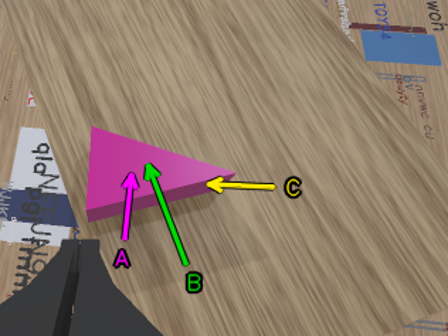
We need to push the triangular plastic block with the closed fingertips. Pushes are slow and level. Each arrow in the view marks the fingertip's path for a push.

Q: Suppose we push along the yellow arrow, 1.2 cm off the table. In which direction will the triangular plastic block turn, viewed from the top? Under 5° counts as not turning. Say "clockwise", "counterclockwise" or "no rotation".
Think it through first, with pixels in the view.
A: The push goes from (272, 187) to (209, 184).
In the view, it goes mostly left.
The center of mass is at (135, 177).
The push's line passes through the center of mass.
Pushing left, through the center of mass, slides it with almost no turn.
Answer: no rotation
